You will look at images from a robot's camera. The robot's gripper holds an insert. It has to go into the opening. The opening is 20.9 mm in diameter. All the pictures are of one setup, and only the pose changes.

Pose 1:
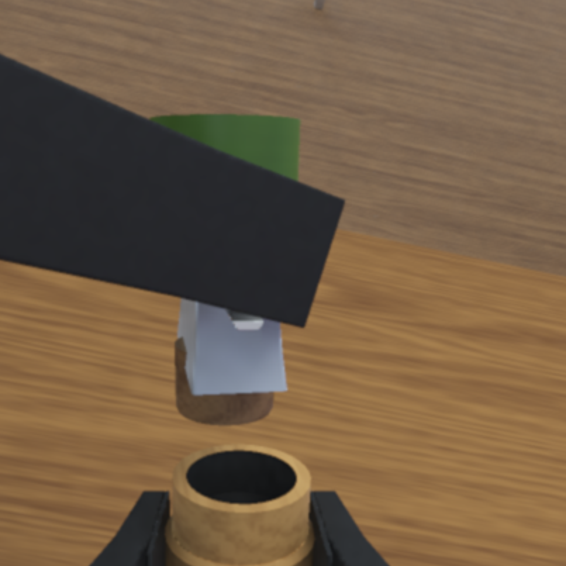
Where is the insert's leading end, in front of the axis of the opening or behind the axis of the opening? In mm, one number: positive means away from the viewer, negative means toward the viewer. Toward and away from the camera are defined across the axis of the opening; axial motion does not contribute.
4.8
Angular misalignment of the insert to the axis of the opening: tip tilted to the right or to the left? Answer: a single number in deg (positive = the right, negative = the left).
0.9

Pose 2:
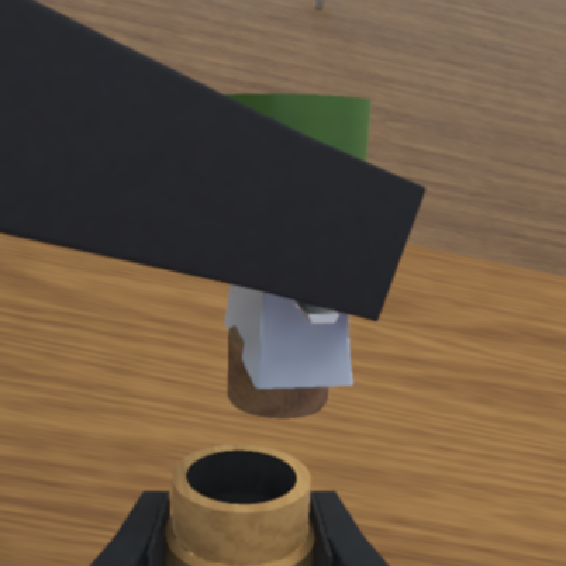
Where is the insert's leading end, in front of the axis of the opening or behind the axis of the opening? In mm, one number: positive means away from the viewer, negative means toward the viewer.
2.4
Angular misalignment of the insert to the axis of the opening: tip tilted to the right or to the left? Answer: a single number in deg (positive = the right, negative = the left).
0.0

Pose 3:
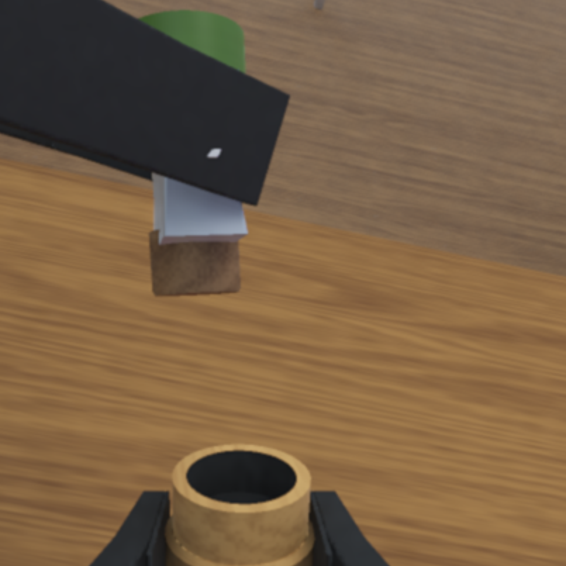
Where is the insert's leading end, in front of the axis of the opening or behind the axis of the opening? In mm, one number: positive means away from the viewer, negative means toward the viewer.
24.7
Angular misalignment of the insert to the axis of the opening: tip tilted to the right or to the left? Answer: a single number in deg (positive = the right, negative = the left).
3.9

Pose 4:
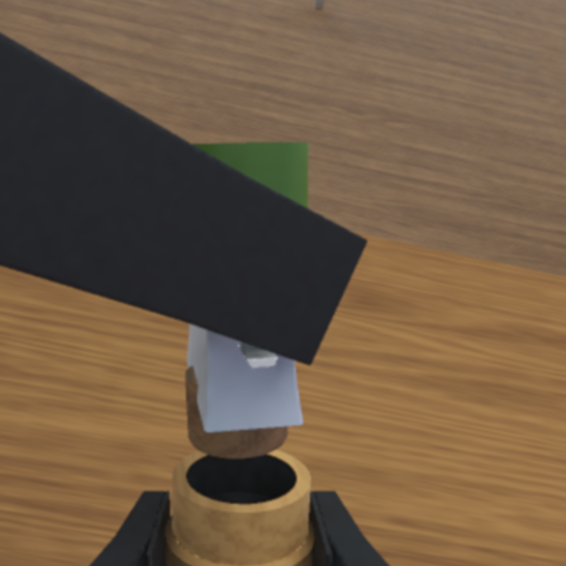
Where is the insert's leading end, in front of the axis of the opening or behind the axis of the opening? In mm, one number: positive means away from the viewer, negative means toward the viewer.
-0.1
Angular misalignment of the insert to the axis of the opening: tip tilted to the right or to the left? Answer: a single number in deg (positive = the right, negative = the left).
2.6

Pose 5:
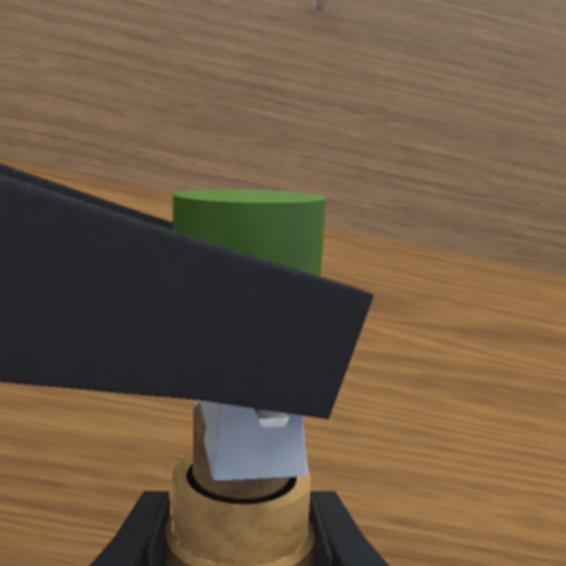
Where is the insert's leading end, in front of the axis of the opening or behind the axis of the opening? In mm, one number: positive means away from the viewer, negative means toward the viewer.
0.0
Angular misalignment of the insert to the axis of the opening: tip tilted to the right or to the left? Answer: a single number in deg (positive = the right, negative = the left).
0.0

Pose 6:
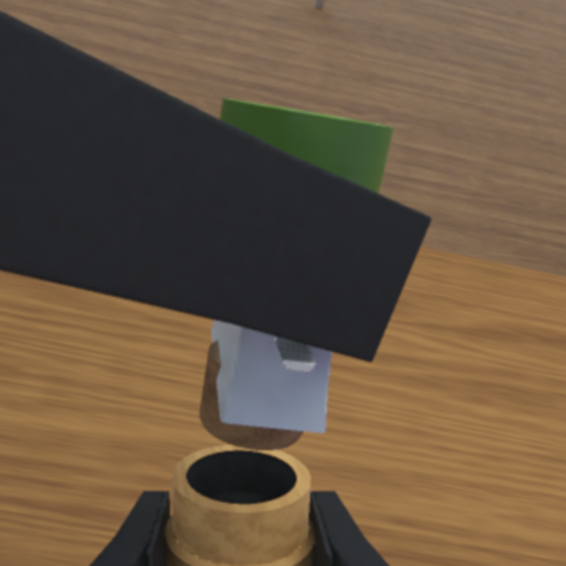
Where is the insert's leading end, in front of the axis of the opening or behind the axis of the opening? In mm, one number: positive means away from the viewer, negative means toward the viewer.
-5.4
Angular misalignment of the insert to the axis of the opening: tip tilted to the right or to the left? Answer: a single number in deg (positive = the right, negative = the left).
-7.6

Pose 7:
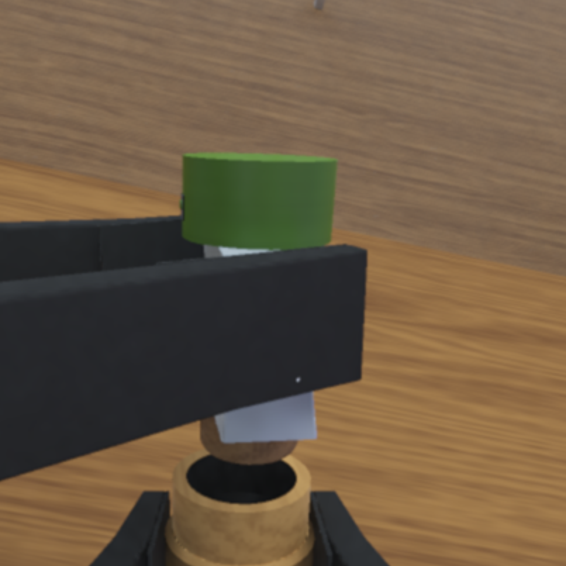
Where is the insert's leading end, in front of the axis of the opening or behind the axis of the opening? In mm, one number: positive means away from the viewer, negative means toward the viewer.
2.0
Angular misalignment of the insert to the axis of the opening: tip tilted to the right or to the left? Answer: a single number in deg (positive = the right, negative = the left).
-0.3

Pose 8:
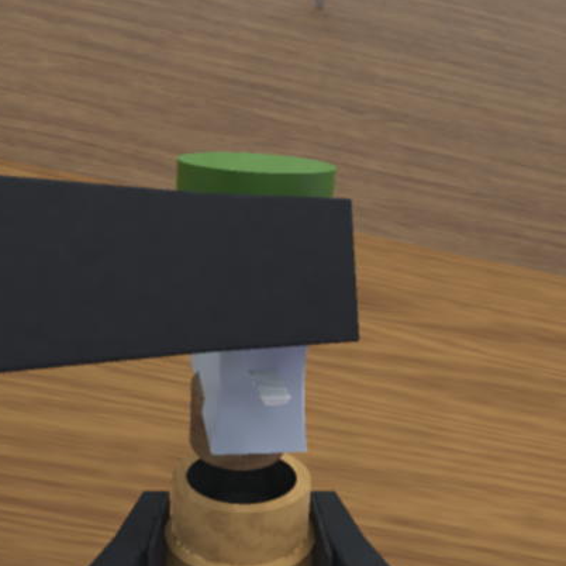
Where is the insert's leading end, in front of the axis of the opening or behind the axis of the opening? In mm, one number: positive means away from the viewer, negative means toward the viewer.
1.6
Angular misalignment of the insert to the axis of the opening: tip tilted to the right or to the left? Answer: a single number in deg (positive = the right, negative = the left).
-2.0
